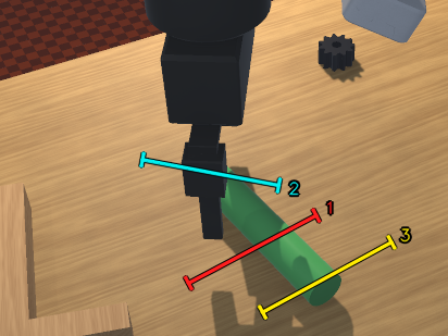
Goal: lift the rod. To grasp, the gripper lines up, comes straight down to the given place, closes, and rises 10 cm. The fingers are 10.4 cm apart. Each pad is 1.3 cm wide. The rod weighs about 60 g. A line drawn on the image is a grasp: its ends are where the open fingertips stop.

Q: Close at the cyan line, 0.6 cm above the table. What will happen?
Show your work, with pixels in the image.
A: Open fingertips: [142, 159] and [278, 185]
Way in: clear.
The fingers overlap it by 1.7 cm from their tips.
They only catch its edge, so the first finger pushes it aside.
Answer: A finger catches its edge, and pushes it aside.
